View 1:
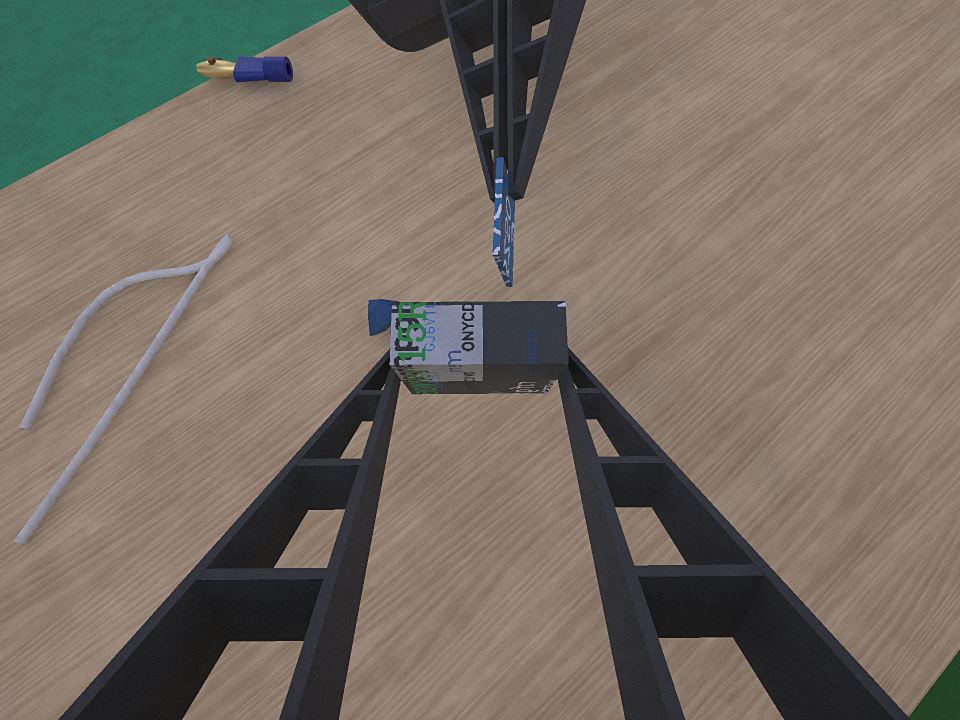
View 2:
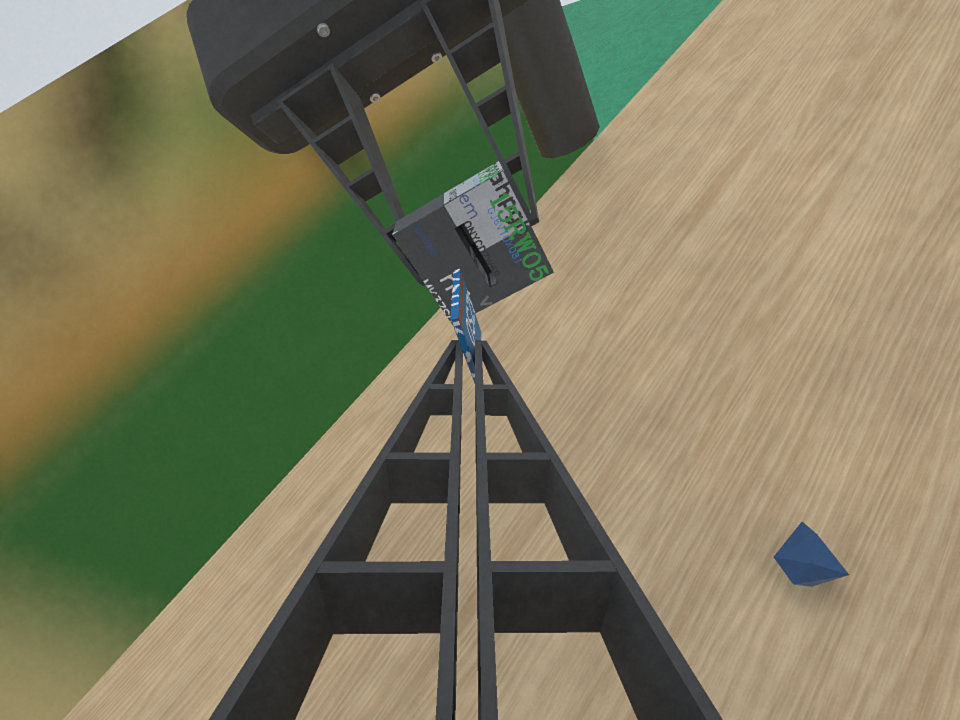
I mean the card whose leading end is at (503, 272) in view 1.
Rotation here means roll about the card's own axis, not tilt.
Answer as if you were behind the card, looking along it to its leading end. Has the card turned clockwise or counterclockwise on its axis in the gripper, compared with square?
counterclockwise
